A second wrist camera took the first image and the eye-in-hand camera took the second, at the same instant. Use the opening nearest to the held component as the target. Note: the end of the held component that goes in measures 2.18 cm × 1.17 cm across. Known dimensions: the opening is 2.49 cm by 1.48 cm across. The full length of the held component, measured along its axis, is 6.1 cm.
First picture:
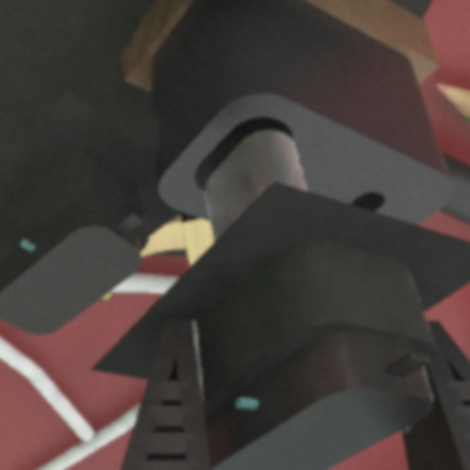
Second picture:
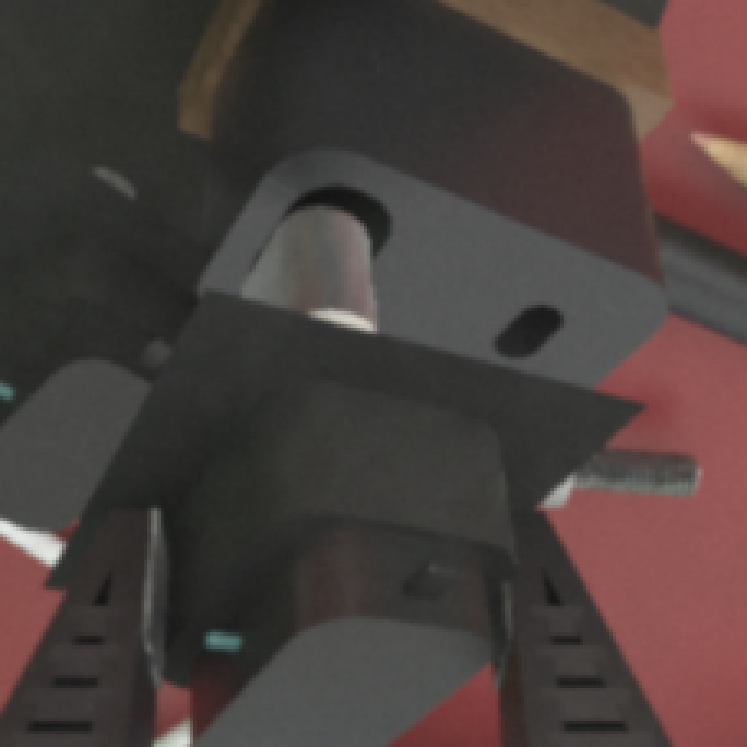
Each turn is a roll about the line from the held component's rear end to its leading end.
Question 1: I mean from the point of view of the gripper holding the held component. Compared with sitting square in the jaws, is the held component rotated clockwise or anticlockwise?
Clockwise
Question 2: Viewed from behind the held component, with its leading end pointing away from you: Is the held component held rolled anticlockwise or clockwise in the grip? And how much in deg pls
Clockwise, 25.1°
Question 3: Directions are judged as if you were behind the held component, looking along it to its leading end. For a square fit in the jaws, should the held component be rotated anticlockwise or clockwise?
Anticlockwise
